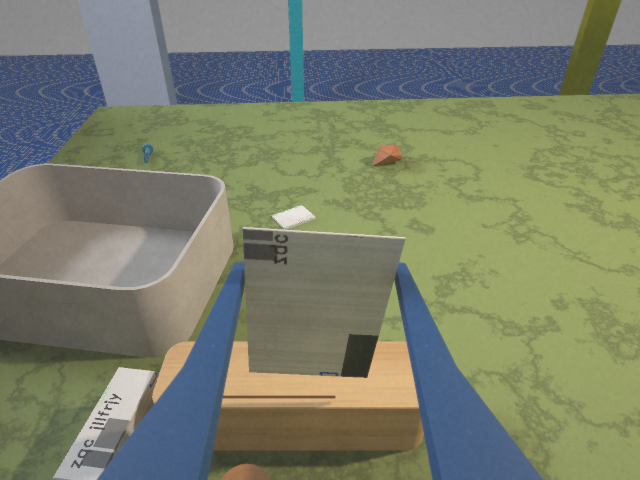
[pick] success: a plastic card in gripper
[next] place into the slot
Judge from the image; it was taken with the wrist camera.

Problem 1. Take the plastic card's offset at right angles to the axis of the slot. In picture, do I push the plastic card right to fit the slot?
No
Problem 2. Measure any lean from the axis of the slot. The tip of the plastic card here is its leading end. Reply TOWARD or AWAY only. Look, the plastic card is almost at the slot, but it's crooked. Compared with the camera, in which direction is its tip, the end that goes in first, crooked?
AWAY
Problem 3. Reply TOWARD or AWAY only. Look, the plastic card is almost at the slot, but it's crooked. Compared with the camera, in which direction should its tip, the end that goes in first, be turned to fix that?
TOWARD
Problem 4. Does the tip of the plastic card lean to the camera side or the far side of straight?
It leans to the far side, by 6°.
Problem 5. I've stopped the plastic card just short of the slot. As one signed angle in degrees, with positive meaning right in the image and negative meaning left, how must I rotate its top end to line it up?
-4°
